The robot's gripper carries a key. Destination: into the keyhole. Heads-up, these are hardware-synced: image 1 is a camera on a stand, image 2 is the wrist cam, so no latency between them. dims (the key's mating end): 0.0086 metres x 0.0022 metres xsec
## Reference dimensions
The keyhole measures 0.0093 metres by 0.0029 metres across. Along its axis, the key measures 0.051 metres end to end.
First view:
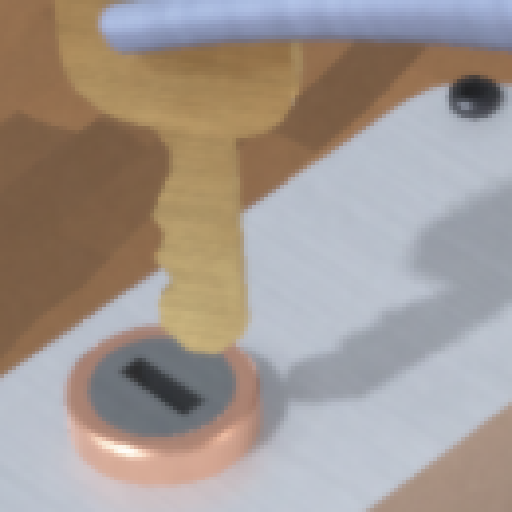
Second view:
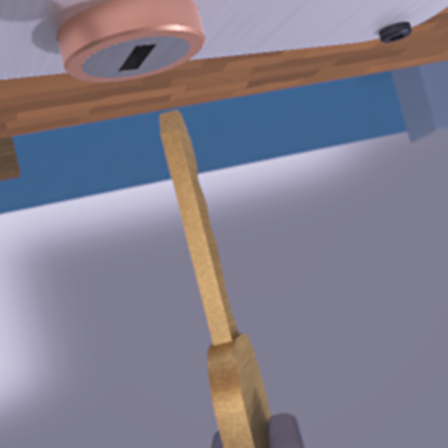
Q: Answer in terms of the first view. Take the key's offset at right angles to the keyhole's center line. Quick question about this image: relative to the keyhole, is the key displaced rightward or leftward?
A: It's displaced rightward.
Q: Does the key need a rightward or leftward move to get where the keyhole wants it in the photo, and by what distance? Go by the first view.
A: Leftward, 4.5 mm
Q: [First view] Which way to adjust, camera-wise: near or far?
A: Far.
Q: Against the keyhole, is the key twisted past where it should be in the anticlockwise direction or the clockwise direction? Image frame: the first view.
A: anticlockwise
